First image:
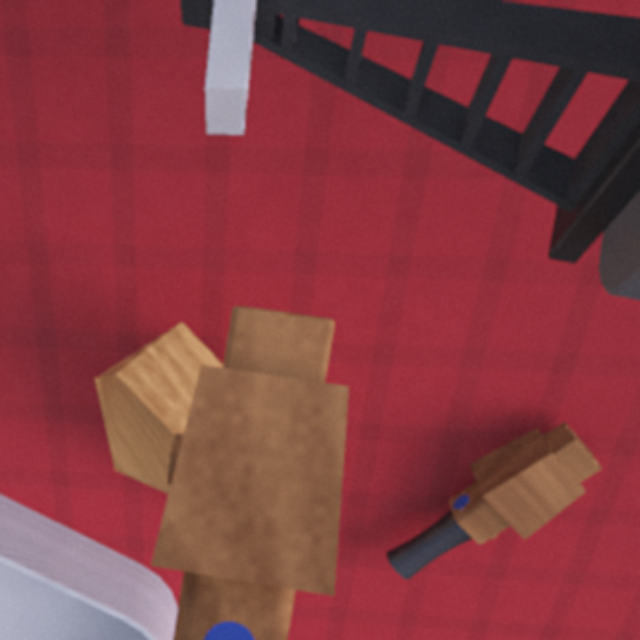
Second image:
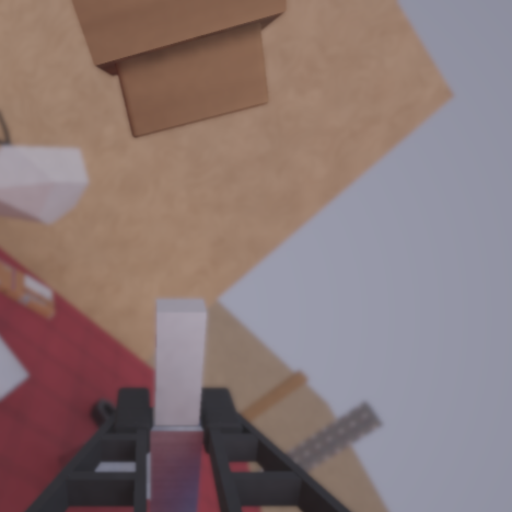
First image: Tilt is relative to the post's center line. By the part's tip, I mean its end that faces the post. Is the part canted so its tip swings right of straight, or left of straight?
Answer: Right
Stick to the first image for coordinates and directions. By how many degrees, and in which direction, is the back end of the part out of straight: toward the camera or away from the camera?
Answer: 14°, away from the camera
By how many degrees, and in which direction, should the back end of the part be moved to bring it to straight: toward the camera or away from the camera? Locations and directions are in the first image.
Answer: 14°, toward the camera
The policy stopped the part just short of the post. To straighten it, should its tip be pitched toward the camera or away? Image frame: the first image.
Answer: Its tip should be pitched away from the camera.
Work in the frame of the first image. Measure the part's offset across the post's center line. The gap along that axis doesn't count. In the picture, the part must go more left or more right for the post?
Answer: More left
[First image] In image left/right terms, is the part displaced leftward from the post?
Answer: No
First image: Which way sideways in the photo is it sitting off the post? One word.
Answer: right
